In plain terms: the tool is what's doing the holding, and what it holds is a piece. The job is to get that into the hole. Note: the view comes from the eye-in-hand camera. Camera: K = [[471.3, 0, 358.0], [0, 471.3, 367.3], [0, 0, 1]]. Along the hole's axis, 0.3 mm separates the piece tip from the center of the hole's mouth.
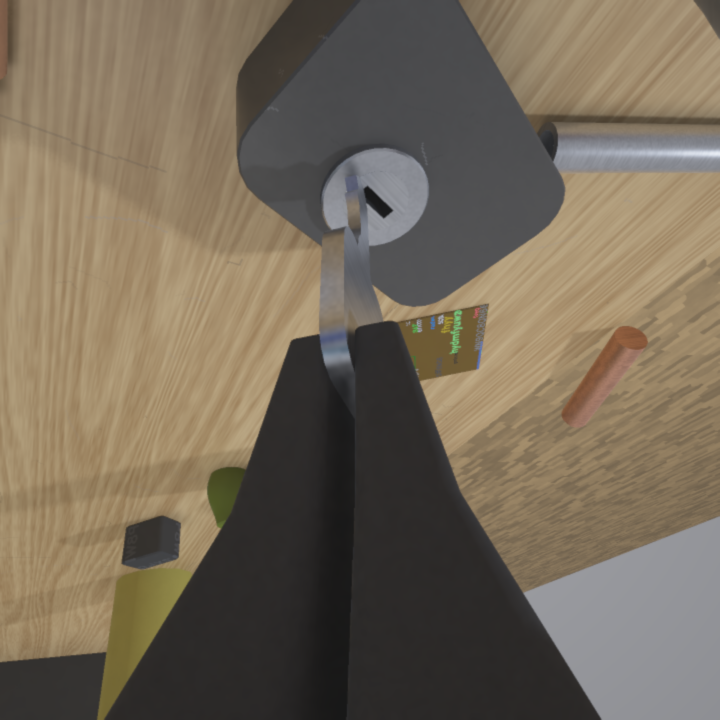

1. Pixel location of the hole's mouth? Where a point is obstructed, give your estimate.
(375, 202)
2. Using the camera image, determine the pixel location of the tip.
(356, 184)
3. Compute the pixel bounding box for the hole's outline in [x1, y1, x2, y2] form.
[357, 184, 393, 218]
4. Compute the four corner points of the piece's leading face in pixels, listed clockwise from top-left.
(348, 180), (359, 177), (363, 188), (352, 191)
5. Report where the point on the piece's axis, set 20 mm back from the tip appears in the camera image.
(357, 250)
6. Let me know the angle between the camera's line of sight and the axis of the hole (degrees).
35
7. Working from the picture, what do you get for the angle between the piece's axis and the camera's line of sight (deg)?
35
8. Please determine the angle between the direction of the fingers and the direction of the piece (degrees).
0
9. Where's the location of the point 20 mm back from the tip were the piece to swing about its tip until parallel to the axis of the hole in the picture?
(373, 245)
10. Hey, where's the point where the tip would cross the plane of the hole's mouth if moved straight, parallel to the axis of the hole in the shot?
(355, 183)
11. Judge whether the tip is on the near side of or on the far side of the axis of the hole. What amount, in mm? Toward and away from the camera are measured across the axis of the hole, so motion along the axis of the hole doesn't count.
6.0 mm to the near side
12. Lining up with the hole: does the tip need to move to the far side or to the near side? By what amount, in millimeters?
6.0 mm to the far side
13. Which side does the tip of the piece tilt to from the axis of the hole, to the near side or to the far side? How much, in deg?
1° to the near side
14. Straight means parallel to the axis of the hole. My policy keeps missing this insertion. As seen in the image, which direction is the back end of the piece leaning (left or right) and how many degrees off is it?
Left, 9 degrees
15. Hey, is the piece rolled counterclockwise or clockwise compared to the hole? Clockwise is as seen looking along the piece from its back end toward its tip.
Clockwise
